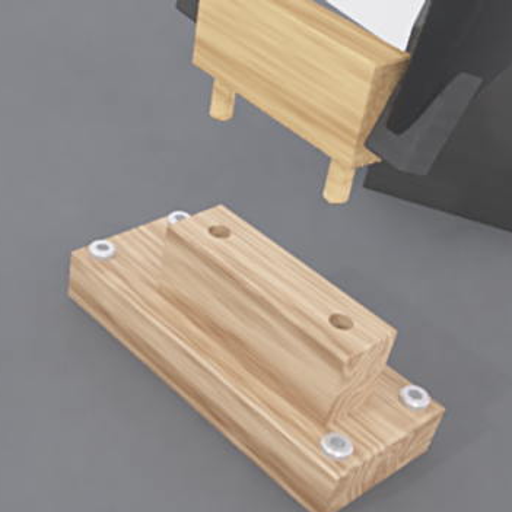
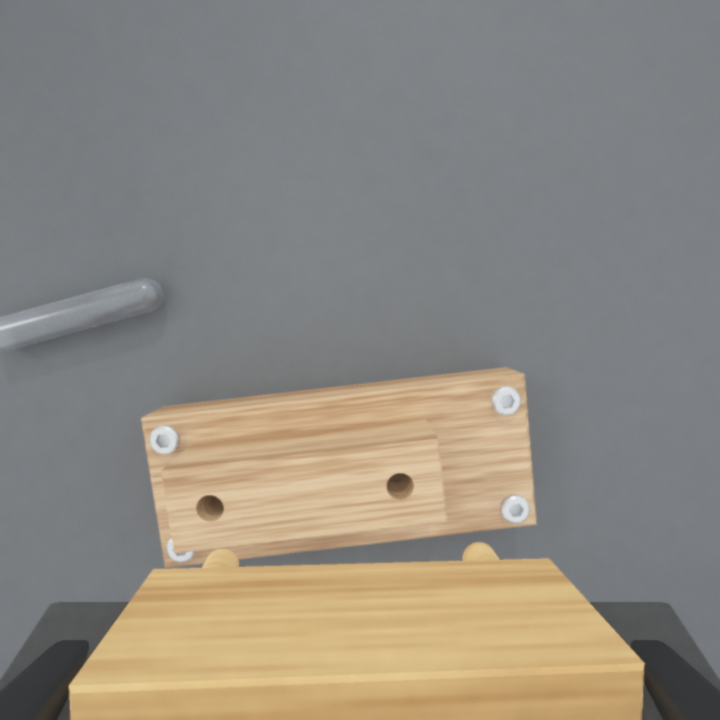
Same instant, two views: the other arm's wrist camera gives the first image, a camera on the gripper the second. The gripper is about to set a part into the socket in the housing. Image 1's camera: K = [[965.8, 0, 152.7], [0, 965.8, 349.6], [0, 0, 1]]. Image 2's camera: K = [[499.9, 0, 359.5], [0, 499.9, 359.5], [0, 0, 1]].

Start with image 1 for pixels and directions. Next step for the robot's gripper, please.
Swing the part's rear end 2.4° right, pivoting on its leading end. Roll it 6.4° counterclockwise, as seen from its rear end. Move the part 6.7 mm right and 6.4 mm to the near side. Then push it straight in.
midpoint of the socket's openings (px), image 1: [277, 274]
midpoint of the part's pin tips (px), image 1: [274, 155]
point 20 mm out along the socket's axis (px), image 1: [297, 198]
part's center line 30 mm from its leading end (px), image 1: [300, 15]
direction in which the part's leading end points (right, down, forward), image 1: [-0.08, 0.76, 0.65]
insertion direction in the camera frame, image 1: [-0.12, 0.75, 0.66]
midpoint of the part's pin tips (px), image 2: [352, 559]
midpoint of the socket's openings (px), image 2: [305, 497]
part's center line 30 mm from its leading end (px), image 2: [364, 717]
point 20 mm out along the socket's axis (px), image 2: [293, 544]
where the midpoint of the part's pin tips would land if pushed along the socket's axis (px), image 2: [351, 496]
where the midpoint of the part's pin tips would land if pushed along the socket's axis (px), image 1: [252, 252]
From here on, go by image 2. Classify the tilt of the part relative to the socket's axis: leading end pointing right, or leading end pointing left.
left
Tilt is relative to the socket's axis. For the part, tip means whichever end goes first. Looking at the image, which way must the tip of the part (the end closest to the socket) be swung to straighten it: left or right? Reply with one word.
right
